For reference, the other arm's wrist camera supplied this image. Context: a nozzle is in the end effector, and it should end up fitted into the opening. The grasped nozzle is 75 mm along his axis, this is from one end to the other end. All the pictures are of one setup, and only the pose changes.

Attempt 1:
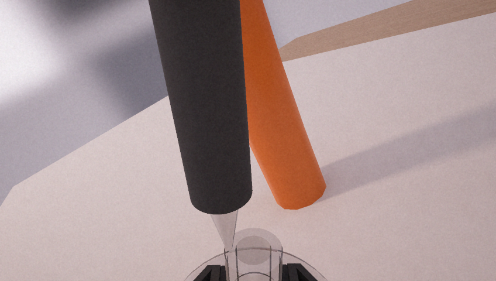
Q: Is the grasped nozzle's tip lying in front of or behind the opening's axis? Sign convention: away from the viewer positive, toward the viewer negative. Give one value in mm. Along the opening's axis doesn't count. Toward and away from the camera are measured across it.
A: +1.0
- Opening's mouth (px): (253, 249)
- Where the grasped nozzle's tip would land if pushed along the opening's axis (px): (229, 247)

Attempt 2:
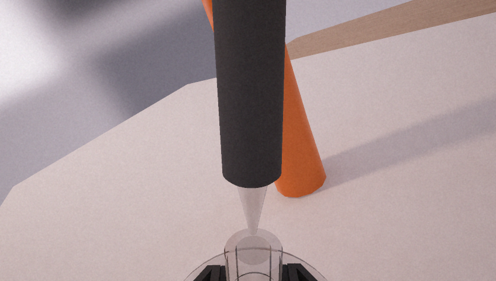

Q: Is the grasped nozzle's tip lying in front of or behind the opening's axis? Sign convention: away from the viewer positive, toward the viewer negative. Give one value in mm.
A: +3.4
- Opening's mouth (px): (253, 249)
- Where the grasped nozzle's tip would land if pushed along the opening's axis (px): (253, 239)

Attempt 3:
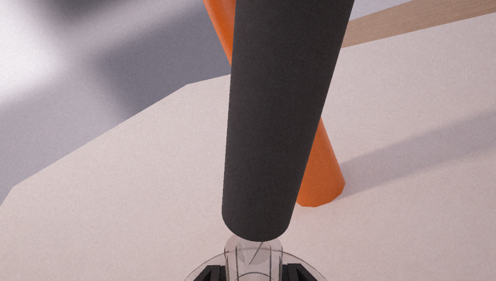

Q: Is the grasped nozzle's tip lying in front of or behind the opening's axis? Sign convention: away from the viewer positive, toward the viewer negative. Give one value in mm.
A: -4.2
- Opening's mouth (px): (253, 249)
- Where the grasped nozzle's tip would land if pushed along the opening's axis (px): (247, 263)

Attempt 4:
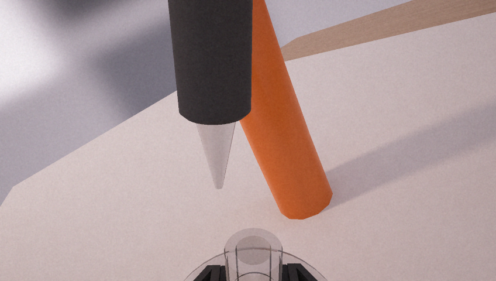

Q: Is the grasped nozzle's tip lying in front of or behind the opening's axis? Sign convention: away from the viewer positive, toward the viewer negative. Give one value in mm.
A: +0.7
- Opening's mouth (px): (253, 249)
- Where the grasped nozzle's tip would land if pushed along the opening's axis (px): (224, 249)

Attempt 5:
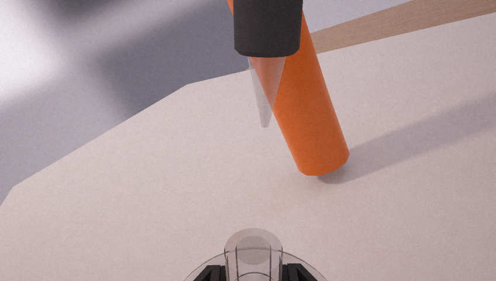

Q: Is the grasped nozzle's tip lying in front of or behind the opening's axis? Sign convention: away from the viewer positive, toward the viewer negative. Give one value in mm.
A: +11.8
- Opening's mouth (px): (253, 249)
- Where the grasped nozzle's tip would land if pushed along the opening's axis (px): (264, 217)

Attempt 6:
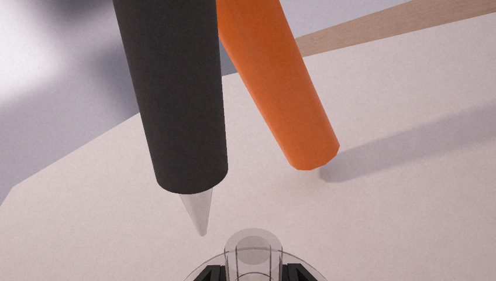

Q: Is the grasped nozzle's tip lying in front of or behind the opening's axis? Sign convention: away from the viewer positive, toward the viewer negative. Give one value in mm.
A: -1.8
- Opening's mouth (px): (253, 249)
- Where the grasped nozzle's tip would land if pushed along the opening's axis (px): (206, 260)

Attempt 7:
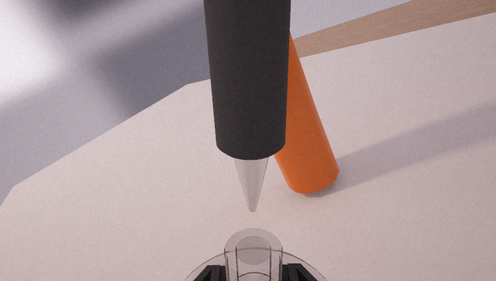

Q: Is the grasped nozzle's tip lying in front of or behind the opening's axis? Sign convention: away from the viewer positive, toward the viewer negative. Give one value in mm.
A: 0.0
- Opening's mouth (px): (253, 249)
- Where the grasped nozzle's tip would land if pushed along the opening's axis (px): (253, 249)

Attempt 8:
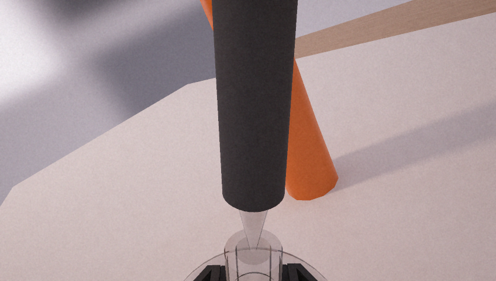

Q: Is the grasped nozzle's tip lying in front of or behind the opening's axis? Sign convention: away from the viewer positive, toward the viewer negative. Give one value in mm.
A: 0.0
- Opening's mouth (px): (253, 249)
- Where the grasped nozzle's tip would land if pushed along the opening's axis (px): (253, 249)
